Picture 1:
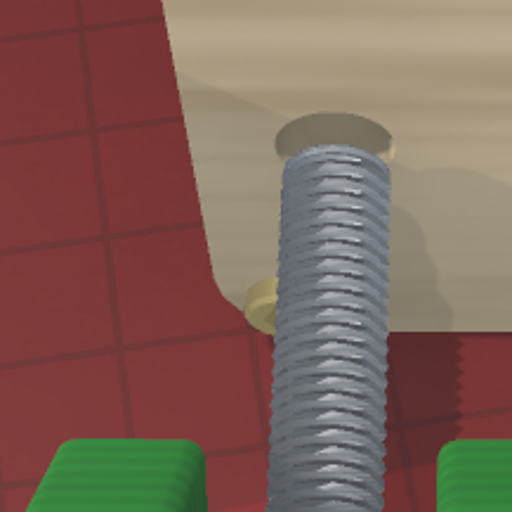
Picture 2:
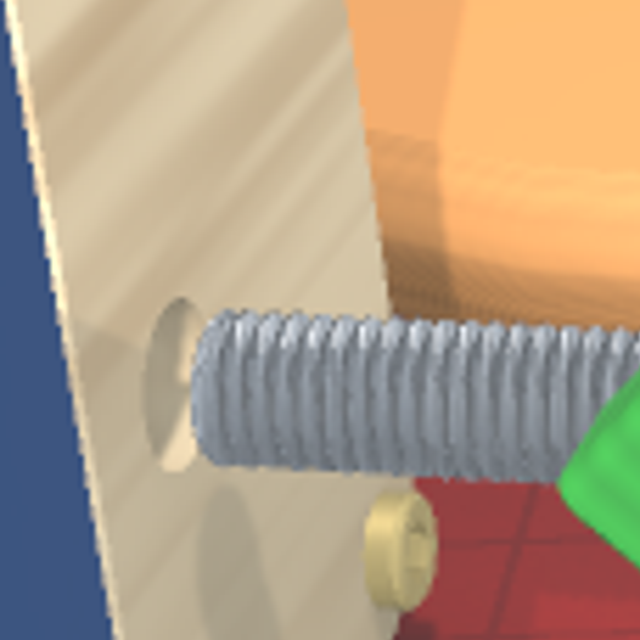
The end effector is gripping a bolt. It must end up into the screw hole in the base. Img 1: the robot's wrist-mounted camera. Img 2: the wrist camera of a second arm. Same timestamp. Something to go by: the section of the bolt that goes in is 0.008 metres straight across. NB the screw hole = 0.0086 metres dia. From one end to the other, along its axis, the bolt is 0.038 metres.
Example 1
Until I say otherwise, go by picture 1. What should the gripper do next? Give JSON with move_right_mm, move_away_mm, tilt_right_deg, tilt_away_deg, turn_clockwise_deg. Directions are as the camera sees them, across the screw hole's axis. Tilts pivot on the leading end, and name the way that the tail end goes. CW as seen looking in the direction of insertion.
{"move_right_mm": -0.2, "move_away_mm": -0.1, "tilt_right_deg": 0, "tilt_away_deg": 0, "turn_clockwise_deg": 0}
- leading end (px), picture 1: (336, 172)
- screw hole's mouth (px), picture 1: (335, 146)
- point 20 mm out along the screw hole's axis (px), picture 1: (327, 396)
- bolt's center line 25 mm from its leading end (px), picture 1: (325, 493)
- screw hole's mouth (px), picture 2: (178, 385)
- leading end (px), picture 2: (218, 387)
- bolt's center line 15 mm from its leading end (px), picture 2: (505, 402)
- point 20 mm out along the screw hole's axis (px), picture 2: (561, 400)
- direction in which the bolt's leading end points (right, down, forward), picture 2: [-0.95, -0.03, 0.30]
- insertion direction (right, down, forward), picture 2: [-0.95, -0.02, 0.30]
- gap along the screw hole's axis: 0.002 m
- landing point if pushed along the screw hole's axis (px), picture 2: (180, 386)
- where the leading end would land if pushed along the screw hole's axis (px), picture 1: (337, 147)
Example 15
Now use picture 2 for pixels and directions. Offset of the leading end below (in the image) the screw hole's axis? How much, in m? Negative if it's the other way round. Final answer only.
0.000
